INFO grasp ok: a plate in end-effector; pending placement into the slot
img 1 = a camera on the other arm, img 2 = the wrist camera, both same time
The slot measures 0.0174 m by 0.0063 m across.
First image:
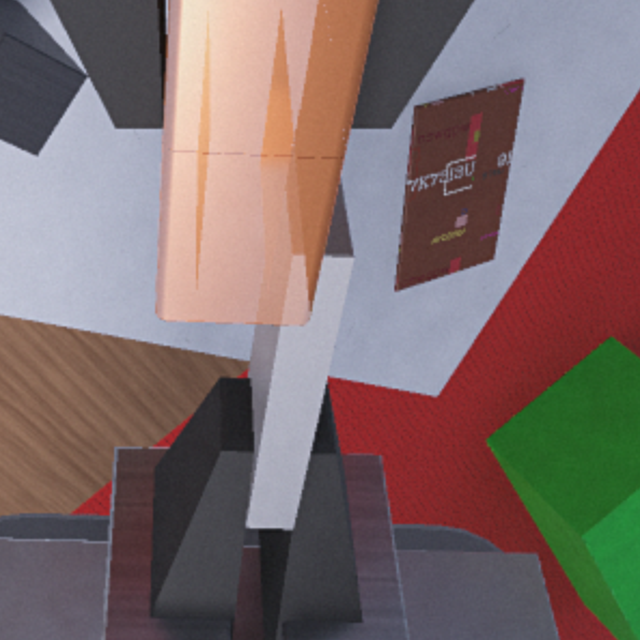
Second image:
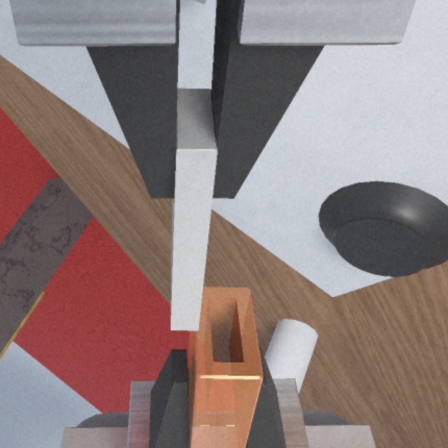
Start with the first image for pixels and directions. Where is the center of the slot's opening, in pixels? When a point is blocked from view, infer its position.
[230, 224]
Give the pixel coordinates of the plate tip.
[316, 197]
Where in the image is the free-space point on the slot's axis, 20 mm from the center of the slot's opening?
[215, 353]
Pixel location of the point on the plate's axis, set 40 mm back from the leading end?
[271, 440]
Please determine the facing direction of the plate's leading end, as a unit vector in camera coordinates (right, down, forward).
[0.07, -0.74, -0.67]
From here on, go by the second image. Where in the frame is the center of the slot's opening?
[225, 328]
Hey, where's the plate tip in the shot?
[183, 298]
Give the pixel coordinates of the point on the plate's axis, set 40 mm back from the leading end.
[192, 152]
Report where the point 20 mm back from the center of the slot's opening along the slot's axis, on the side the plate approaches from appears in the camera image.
[234, 262]
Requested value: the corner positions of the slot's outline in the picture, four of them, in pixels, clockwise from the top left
[208, 297], [236, 297], [244, 362], [213, 362]
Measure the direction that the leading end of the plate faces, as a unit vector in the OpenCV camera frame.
[0.01, 0.67, 0.74]
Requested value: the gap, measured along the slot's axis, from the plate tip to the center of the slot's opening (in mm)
2 mm
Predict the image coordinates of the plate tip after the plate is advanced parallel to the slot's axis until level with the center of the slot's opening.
[183, 304]
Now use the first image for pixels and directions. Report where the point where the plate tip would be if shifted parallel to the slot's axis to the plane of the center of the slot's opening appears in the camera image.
[319, 182]
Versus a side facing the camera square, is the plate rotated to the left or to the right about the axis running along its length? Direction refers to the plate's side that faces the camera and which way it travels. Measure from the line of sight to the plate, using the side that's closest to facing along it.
Right
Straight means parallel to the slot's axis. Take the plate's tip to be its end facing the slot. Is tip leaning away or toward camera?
away
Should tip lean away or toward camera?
toward
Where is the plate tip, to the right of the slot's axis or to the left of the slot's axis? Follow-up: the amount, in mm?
Right, 8 mm
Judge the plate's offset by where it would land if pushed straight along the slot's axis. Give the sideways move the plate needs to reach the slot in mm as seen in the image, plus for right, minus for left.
-8 mm
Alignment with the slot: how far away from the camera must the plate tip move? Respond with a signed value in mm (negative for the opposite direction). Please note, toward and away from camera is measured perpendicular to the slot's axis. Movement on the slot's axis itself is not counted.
-8
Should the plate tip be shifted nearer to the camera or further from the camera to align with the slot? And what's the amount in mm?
Nearer, 8 mm
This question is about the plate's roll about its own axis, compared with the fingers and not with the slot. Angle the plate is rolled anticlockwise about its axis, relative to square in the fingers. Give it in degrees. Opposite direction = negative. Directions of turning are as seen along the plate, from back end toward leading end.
0.0
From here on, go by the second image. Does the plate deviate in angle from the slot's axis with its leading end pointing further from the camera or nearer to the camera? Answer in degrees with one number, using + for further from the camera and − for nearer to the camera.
4.0
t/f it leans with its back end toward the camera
true
